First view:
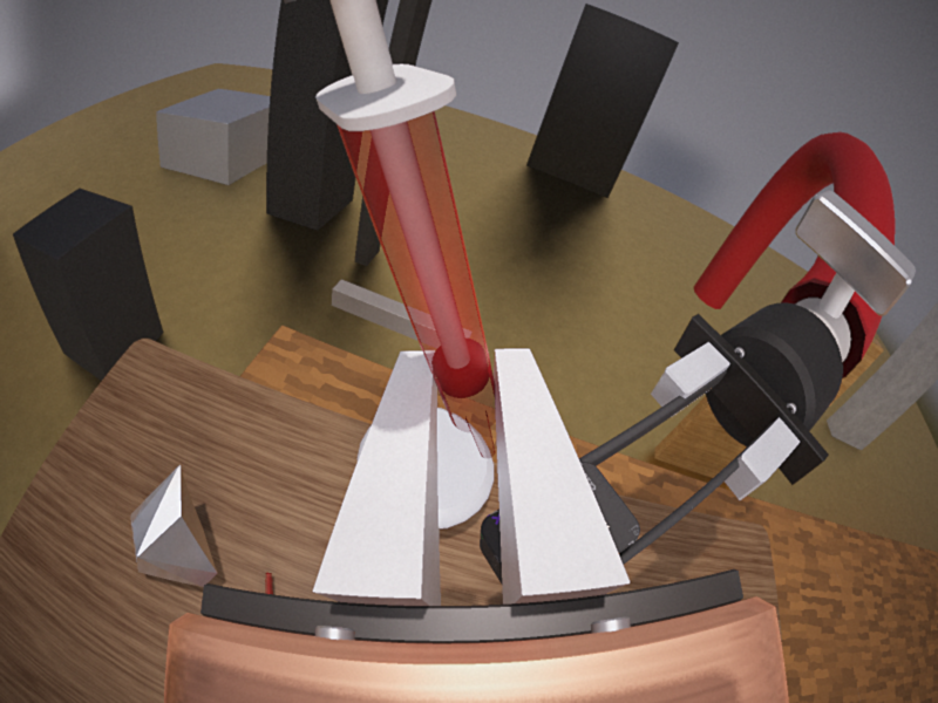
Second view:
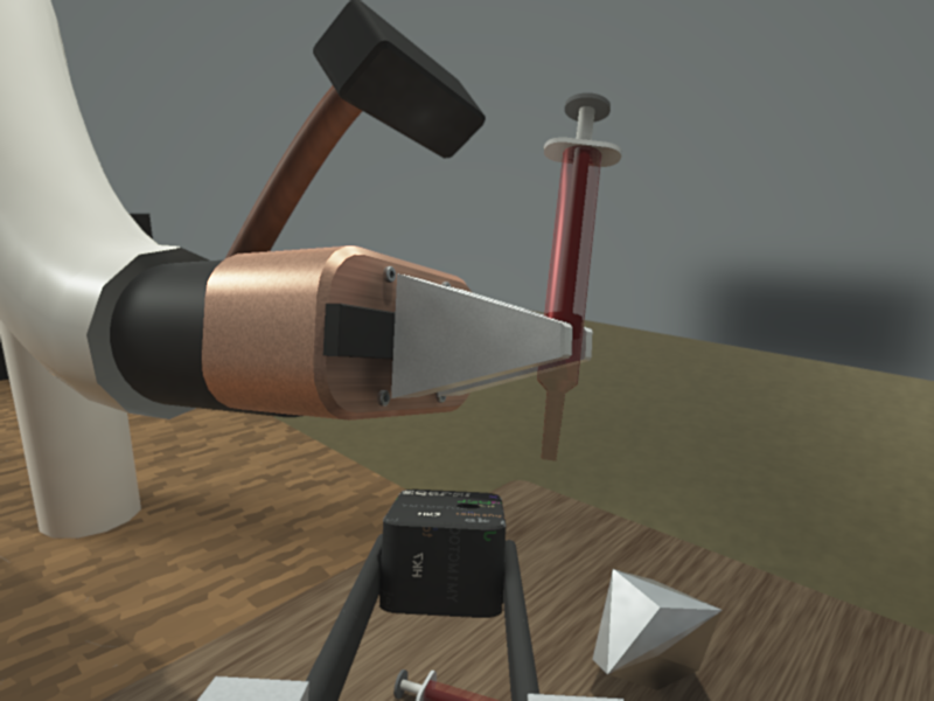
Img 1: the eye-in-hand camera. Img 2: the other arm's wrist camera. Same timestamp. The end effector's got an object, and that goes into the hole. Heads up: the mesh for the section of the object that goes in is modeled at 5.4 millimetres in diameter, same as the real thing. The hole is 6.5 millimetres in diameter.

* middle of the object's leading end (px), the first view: (487, 451)
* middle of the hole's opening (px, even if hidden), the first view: (551, 515)
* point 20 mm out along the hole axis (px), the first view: (564, 491)
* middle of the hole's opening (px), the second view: (468, 506)
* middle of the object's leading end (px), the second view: (548, 460)
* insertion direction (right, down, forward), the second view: [-0.04, 1.00, -0.03]
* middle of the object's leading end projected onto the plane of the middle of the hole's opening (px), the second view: (546, 503)
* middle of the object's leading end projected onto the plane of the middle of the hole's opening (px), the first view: (486, 469)
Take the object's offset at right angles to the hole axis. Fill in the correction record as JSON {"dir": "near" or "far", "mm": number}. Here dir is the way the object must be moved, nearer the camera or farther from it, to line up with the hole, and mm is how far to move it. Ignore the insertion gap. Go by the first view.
{"dir": "near", "mm": 9}
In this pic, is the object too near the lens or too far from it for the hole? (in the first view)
Too far
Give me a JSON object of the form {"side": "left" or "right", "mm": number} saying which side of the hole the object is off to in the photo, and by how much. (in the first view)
{"side": "left", "mm": 22}
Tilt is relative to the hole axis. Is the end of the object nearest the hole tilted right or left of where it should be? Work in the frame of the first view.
right
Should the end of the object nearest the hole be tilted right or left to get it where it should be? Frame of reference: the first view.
left
